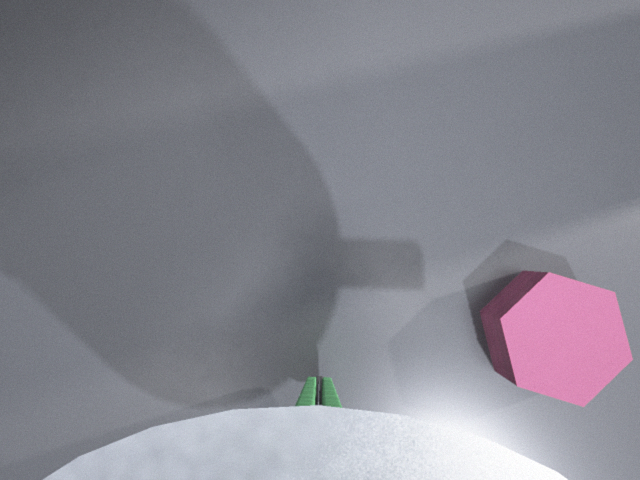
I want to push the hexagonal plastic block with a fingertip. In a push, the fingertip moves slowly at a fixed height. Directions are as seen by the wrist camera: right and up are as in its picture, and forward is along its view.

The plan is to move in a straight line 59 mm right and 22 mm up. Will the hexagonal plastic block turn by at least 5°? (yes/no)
yes

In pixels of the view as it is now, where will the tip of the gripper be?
(518, 316)

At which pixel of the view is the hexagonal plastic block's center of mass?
(551, 333)

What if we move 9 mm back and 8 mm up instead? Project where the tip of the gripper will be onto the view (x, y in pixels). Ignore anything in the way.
(318, 375)

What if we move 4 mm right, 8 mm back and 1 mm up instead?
(332, 401)

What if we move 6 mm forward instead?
(318, 383)

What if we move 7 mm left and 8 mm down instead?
(293, 419)

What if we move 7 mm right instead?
(341, 390)
